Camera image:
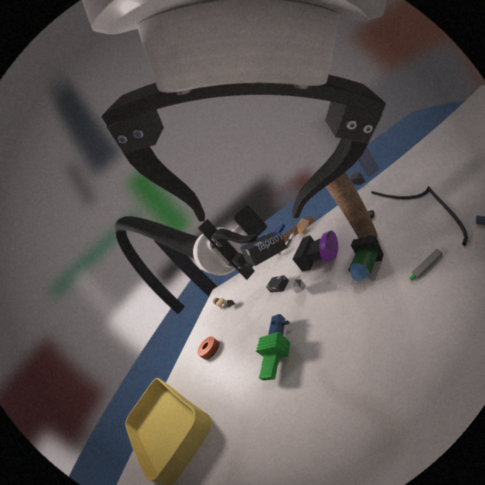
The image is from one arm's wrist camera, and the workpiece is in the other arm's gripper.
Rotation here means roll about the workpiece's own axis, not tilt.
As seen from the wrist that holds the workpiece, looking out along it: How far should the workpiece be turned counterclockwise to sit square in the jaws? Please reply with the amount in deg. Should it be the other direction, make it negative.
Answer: -17

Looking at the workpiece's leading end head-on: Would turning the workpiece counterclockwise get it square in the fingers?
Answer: yes
